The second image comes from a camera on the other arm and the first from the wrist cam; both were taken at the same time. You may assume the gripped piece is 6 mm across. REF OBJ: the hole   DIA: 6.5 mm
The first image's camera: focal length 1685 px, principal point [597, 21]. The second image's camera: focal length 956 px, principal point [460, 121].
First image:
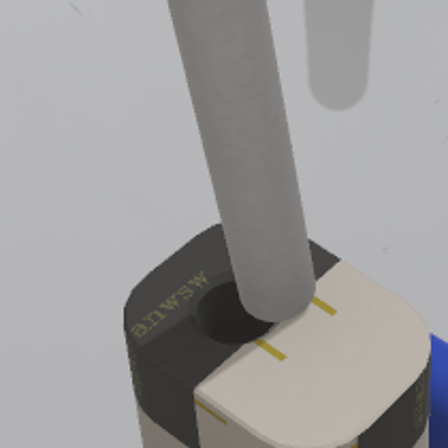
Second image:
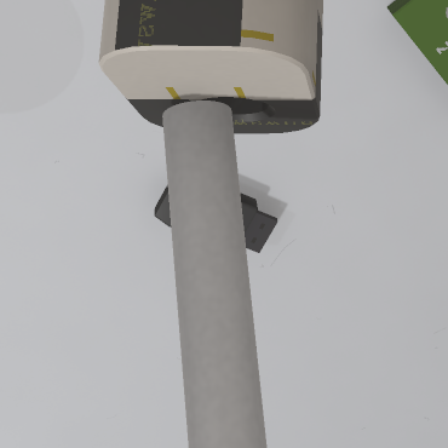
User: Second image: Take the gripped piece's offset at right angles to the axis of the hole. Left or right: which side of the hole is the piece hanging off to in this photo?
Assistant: left
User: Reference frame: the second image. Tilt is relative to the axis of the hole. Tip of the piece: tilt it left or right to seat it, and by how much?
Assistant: Right by 8°
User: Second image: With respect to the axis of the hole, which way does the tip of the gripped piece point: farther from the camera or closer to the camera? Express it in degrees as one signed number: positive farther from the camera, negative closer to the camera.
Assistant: 5
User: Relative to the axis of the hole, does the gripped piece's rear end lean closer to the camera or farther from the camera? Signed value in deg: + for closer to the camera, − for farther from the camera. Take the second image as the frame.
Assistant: 5
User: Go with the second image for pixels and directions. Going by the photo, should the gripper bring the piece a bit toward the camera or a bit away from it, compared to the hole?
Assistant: A bit away from the camera, 1 mm.
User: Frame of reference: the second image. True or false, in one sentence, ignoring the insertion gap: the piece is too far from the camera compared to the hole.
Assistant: False, it is not too far from the camera.
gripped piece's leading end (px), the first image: [277, 288]
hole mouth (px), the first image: [237, 307]
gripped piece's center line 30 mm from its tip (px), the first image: [228, 56]
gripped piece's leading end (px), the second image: [197, 113]
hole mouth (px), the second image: [233, 110]
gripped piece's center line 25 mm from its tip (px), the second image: [223, 397]
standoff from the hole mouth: 1 mm
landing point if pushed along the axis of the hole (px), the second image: [198, 104]
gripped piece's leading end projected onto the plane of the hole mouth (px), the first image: [278, 295]
